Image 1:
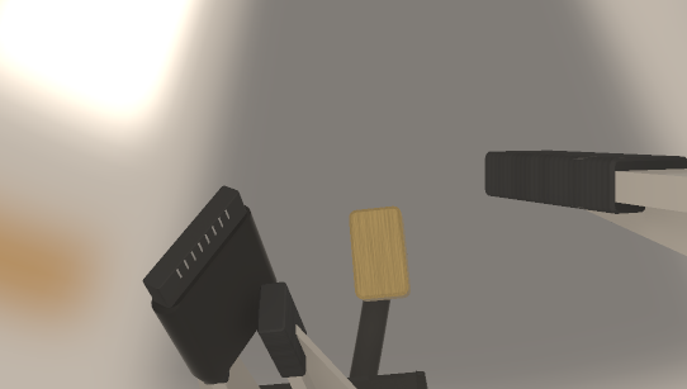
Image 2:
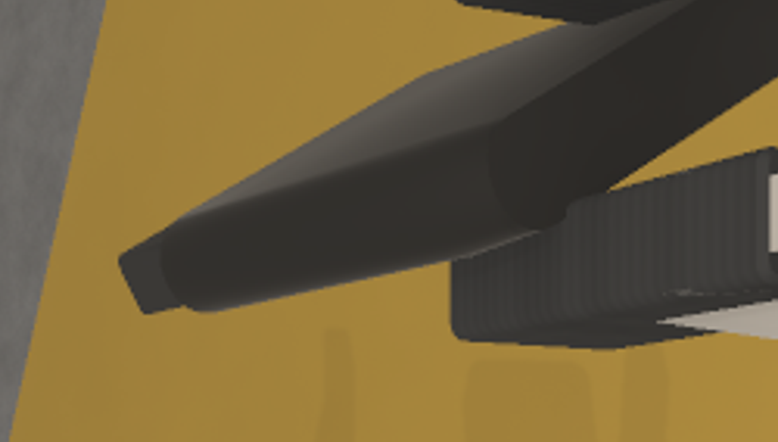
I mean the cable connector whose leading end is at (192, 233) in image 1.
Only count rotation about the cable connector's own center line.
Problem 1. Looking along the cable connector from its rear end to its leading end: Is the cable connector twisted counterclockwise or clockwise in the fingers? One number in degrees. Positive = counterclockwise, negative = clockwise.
31

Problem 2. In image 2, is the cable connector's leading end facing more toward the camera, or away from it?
Away

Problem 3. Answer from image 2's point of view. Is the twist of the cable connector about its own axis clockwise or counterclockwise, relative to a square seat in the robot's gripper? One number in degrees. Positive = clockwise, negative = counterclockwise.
-31

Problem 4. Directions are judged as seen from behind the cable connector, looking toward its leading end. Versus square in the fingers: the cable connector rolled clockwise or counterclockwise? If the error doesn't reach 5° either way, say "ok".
Counterclockwise
